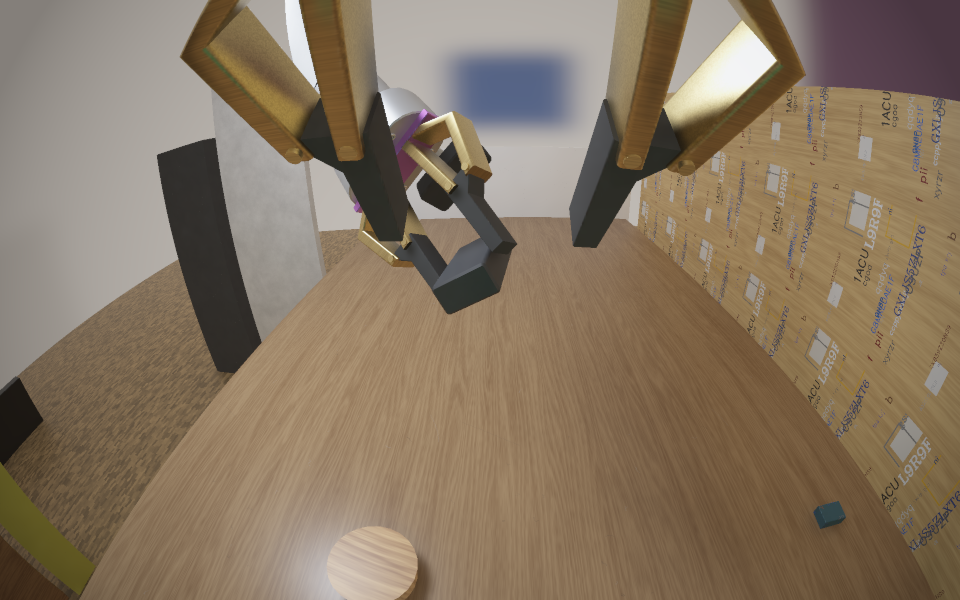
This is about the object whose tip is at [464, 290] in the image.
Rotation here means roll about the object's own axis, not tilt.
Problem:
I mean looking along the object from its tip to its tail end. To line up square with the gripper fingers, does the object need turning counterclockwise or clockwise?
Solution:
Counterclockwise
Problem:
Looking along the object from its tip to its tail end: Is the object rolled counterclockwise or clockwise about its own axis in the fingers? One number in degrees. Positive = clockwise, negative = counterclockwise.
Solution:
+19.4
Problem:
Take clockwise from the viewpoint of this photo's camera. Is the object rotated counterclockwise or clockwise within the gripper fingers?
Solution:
Clockwise
